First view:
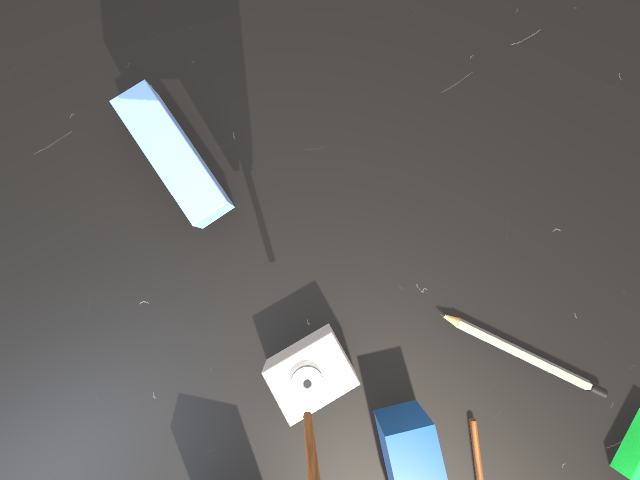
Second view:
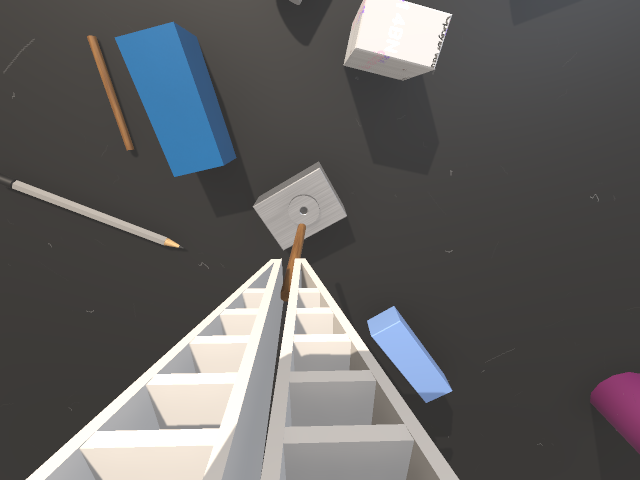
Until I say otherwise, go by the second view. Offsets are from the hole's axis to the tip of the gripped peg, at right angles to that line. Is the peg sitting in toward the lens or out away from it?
in

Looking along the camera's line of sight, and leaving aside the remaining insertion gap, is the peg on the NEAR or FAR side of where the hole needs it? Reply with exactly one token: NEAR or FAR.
NEAR

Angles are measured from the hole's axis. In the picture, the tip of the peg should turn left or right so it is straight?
left

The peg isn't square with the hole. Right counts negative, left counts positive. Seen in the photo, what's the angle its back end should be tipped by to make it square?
-2.9°
